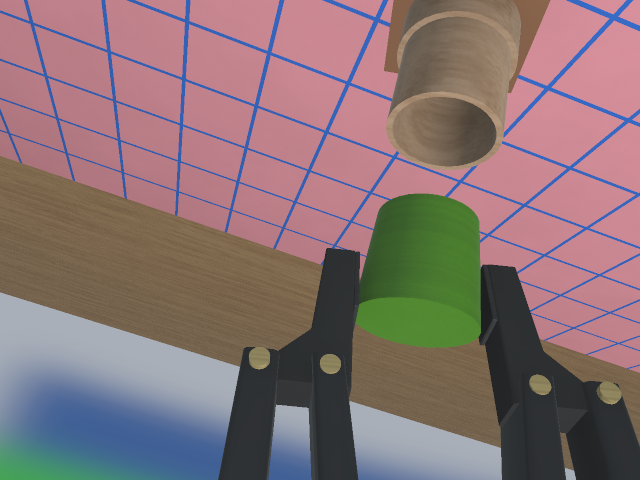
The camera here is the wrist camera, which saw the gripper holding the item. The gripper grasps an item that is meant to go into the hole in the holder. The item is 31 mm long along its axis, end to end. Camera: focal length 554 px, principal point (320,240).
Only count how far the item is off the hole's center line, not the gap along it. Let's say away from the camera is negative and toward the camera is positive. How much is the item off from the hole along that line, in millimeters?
-1.0 mm
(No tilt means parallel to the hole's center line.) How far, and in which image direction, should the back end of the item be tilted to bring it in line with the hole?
2.3° to the left
